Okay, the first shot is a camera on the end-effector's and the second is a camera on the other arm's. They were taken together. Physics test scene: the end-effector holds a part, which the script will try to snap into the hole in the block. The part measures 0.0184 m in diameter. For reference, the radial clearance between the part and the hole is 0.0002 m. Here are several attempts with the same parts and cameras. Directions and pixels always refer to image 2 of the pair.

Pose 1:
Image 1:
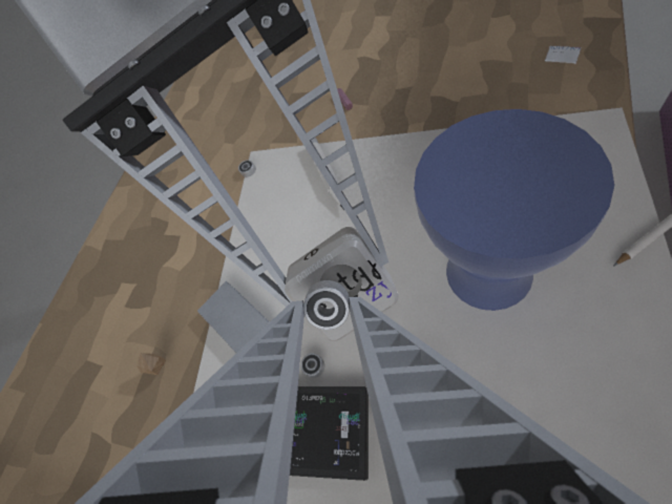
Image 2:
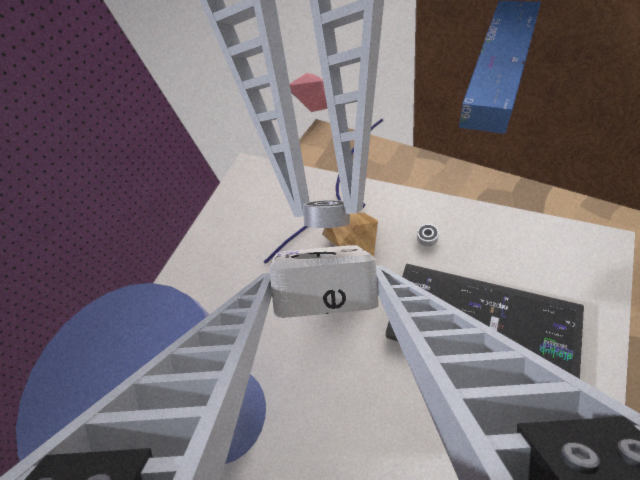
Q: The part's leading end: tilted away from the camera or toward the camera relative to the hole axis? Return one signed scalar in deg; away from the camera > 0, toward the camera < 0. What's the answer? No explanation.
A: 8
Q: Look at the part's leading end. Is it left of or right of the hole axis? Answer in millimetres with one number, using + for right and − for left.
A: 6
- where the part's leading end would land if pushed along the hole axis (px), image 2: (329,254)
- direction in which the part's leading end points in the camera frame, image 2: [0.03, 0.97, 0.23]

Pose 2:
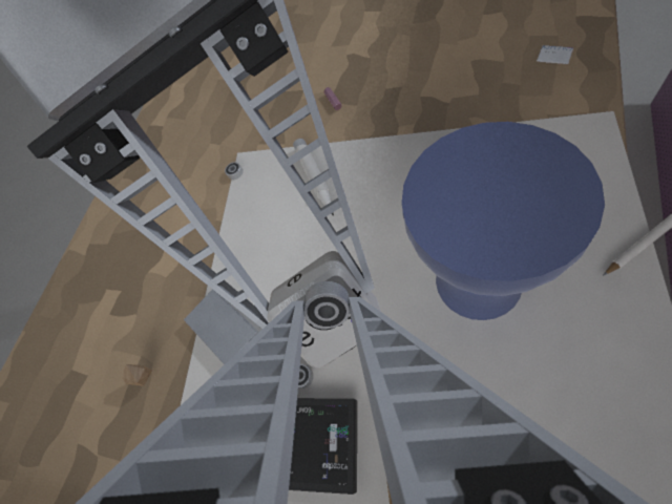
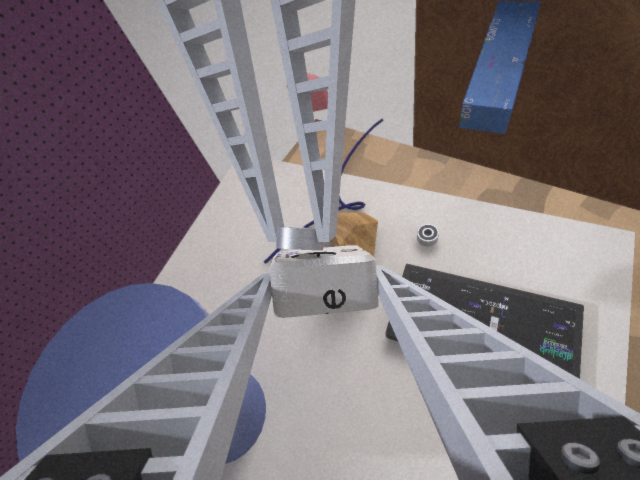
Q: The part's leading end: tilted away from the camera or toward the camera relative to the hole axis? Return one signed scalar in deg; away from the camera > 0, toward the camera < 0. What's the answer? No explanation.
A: -6
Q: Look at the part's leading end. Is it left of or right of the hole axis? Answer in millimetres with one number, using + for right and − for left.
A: -5
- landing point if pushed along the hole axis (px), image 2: (300,258)
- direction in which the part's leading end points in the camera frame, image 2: [-0.05, 1.00, 0.00]

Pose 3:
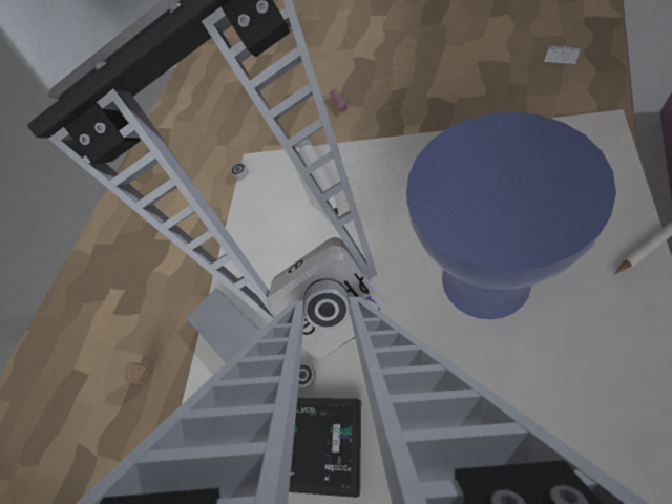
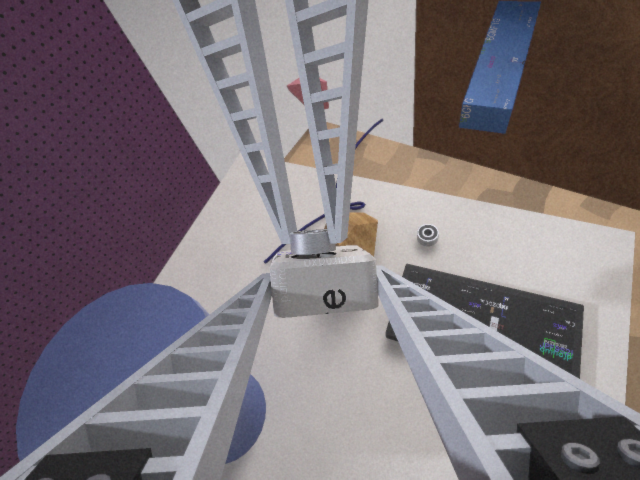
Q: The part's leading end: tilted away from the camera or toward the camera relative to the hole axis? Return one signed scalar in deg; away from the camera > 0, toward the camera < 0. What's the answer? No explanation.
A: 0
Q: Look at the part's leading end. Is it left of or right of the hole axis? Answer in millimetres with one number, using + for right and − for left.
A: 0
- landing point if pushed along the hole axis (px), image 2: (313,255)
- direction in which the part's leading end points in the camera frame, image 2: [0.08, 0.99, 0.10]

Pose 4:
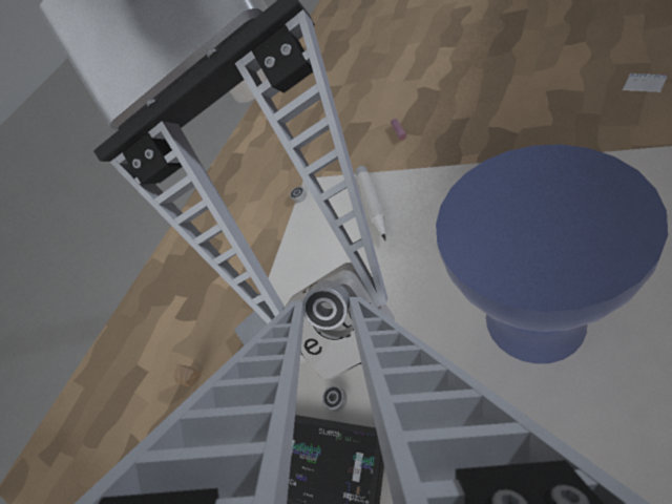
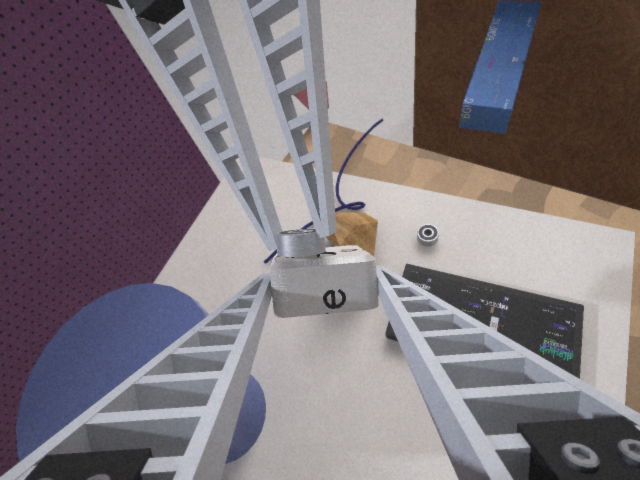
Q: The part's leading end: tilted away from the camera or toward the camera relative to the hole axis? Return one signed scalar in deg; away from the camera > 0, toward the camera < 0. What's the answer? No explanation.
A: 2
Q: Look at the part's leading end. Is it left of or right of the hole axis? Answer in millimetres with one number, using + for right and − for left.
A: -5
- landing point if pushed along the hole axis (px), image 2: (302,259)
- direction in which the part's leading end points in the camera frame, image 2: [0.07, 0.99, 0.13]

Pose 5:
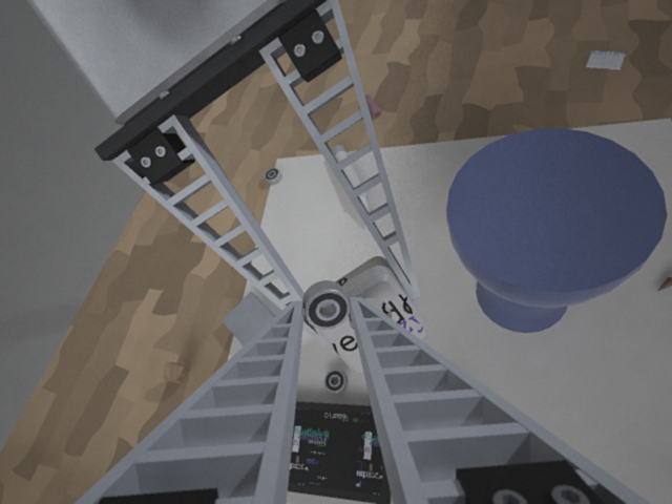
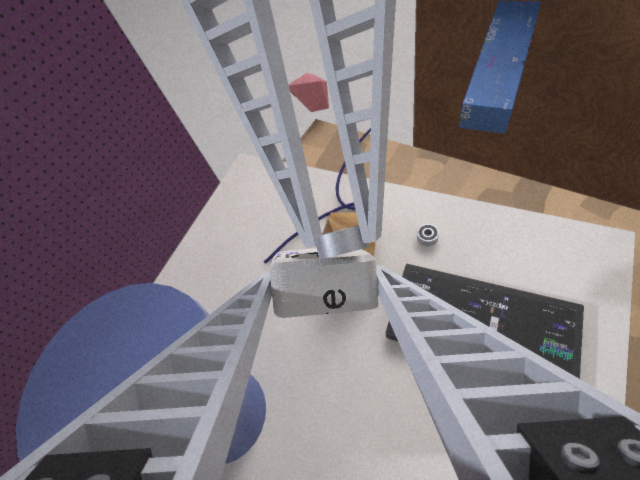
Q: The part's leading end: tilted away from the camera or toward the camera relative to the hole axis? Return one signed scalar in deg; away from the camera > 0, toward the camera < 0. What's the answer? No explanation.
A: -7
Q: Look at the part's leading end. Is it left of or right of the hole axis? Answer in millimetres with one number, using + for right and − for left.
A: 12
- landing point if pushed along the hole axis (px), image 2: (344,259)
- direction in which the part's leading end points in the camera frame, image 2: [0.24, 0.97, -0.02]

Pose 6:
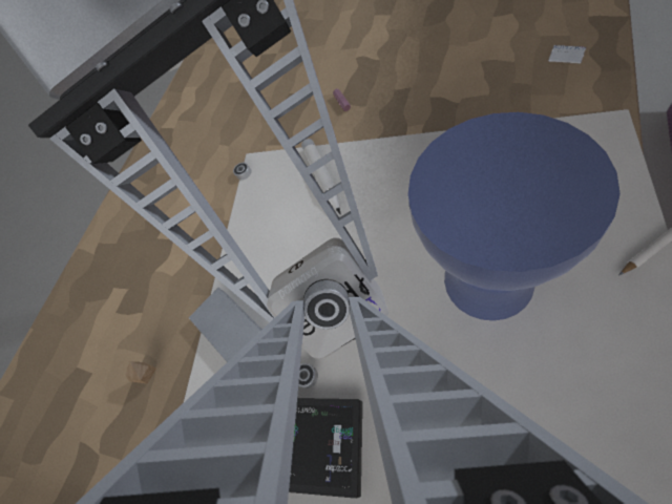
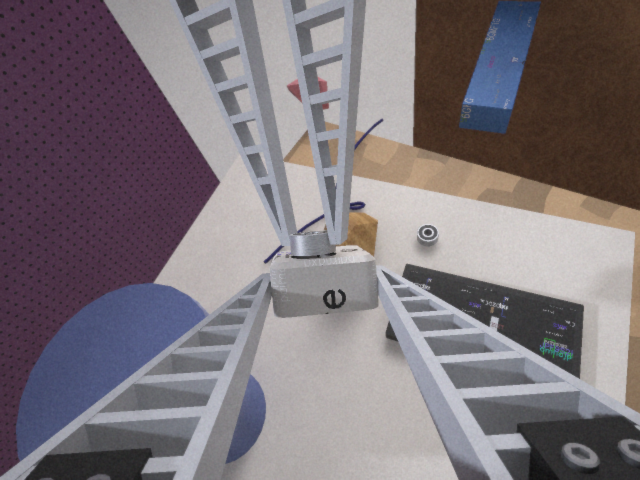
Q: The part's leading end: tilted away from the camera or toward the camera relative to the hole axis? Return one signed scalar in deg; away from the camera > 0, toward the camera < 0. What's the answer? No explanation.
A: 0
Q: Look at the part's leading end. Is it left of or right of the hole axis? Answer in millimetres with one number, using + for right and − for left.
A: 0
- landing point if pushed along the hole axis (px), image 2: (313,255)
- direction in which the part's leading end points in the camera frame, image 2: [0.09, 0.99, 0.10]
